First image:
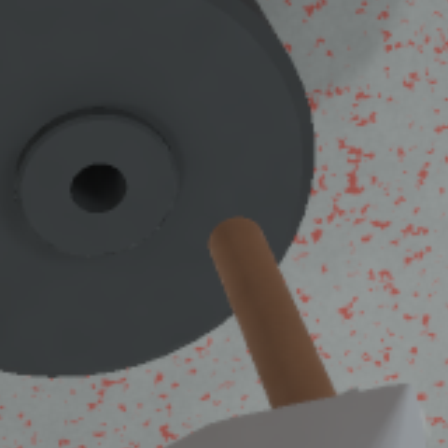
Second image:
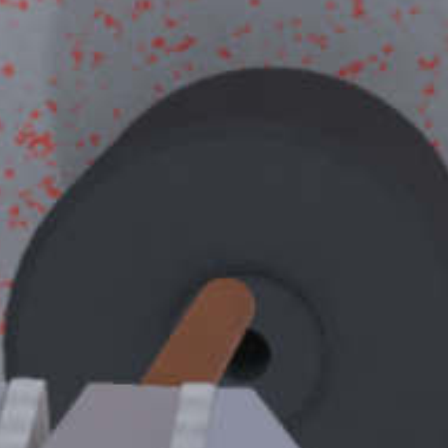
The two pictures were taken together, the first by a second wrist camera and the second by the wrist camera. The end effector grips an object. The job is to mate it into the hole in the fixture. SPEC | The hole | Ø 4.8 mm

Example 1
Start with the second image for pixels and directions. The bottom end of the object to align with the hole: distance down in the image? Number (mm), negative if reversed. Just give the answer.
9.0
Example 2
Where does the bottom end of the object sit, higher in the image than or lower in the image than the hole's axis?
Higher
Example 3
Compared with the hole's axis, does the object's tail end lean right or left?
Left
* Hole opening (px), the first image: (98, 188)
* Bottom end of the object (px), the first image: (236, 242)
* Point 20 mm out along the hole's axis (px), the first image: (130, 291)
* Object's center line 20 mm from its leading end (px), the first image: (284, 354)
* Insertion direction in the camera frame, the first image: [-0.38, -0.38, 0.84]
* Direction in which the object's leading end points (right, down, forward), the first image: [-0.37, -0.35, 0.86]
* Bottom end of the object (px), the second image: (225, 305)
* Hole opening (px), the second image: (242, 354)
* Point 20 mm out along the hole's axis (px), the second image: (217, 424)
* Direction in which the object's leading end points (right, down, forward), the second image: [0.03, -0.13, 0.99]
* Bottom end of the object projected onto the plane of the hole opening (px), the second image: (248, 252)
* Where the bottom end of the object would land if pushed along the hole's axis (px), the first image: (197, 150)
